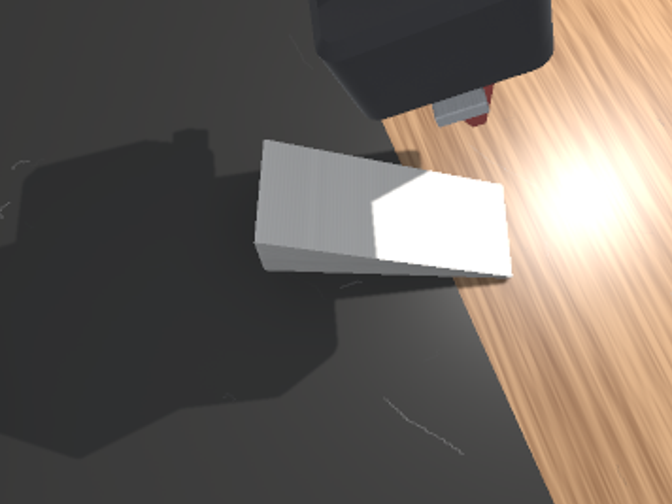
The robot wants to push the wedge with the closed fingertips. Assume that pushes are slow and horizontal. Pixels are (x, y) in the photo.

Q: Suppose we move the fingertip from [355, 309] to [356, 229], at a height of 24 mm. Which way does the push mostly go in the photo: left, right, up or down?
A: up

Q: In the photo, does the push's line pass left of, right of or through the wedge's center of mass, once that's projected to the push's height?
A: Through it

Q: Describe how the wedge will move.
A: It slides along with almost no turn.
